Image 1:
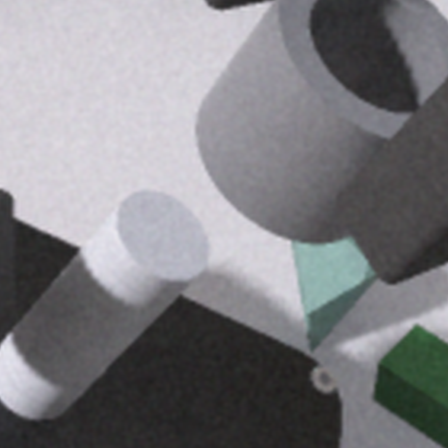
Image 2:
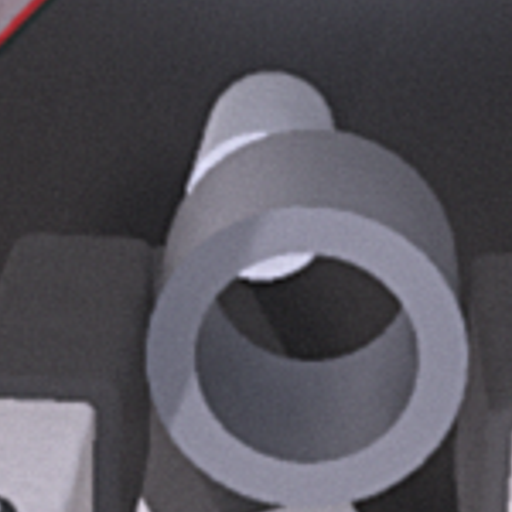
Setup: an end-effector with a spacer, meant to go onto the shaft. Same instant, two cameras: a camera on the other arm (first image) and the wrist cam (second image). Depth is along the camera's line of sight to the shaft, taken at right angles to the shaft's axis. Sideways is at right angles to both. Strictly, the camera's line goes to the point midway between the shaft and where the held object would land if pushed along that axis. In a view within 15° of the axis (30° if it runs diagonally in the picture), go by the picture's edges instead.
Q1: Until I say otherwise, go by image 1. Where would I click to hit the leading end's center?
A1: x=288, y=156
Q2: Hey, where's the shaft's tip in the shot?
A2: x=163, y=234
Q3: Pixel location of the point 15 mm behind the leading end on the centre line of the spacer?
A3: x=354, y=78
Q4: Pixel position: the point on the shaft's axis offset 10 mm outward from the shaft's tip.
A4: x=203, y=190
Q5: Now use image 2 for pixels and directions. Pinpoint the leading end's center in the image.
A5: x=310, y=267
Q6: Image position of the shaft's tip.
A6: x=260, y=206
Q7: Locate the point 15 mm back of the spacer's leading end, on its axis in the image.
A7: x=308, y=333
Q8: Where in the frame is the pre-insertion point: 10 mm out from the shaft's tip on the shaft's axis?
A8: x=256, y=229
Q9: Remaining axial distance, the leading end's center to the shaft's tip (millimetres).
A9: 24.3 mm
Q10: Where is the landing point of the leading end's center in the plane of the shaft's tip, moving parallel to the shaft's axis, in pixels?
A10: x=313, y=208
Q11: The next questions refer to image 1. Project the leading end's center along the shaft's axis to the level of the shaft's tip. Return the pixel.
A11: x=182, y=266
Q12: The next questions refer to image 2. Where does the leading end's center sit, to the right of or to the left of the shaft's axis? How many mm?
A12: right, 4.8 mm
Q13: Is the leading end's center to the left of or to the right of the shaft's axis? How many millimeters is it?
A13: right, 4.8 mm
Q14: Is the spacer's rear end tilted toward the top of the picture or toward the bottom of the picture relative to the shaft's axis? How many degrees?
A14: down, 6.6°
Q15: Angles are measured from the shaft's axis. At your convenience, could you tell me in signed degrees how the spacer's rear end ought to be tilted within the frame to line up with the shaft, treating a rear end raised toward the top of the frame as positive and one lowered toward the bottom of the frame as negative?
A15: +6.6°
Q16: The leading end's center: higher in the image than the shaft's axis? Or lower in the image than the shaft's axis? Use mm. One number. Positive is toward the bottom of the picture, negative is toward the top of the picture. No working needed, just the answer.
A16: 0.1
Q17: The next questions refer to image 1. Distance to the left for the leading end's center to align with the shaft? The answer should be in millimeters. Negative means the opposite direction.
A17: 4.4
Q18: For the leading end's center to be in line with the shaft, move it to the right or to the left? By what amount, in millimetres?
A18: left, 4.4 mm
